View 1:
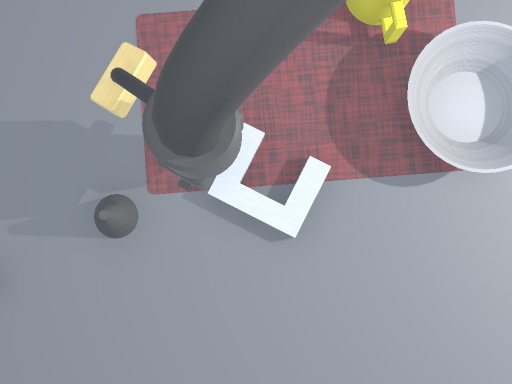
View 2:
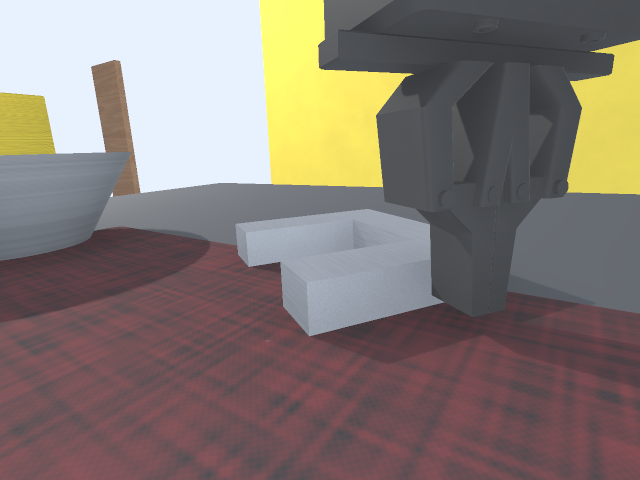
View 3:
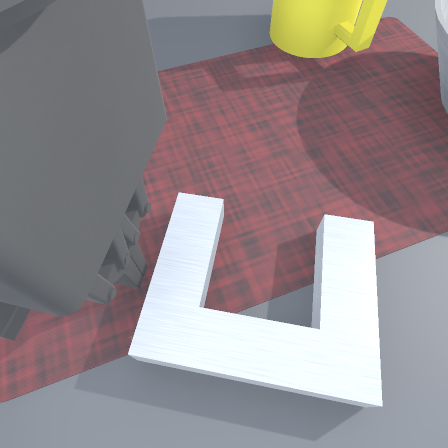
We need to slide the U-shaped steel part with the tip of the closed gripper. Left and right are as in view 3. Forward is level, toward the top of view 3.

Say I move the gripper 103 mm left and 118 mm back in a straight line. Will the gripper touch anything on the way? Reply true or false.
true
